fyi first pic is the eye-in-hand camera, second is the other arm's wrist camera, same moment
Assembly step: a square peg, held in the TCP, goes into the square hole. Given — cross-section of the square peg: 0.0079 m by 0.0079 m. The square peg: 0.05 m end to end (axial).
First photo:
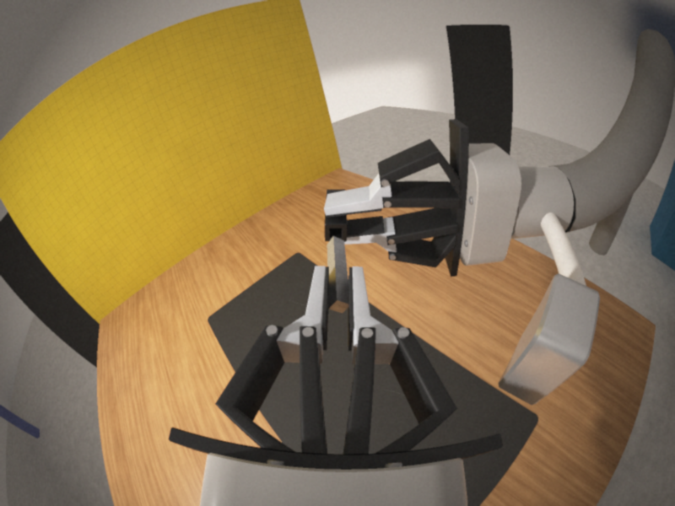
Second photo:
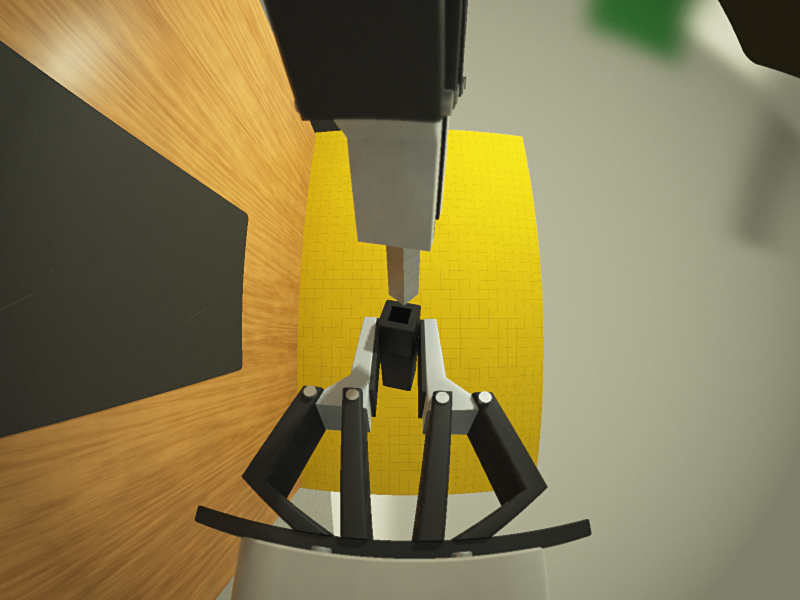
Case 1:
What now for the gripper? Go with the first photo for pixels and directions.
Tilt the square peg's back end 3 degrees to the left, pivoting on its tip. Twist it 31 degrees anticlockwise, as seen from its back end. Shift the square peg 1.5 mm away from the viewer. Then guide it straight in.
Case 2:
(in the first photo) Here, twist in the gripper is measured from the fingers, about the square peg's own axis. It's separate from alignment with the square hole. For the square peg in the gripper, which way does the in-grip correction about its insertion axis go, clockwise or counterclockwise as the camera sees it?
counterclockwise
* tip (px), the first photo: (335, 242)
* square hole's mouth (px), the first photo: (335, 233)
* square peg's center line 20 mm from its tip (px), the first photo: (337, 264)
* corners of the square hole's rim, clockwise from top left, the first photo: (329, 228), (341, 228), (341, 238), (329, 238)
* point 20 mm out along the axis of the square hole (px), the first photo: (335, 253)
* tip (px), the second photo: (403, 294)
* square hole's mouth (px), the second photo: (399, 314)
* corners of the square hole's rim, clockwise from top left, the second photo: (392, 305), (411, 309), (407, 323), (387, 320)
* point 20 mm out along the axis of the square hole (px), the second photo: (399, 277)
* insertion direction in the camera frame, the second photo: [0.00, 0.70, 0.71]
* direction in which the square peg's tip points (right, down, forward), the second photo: [0.01, 0.67, 0.74]
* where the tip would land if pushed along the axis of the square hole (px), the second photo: (403, 315)
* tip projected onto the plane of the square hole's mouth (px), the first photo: (335, 231)
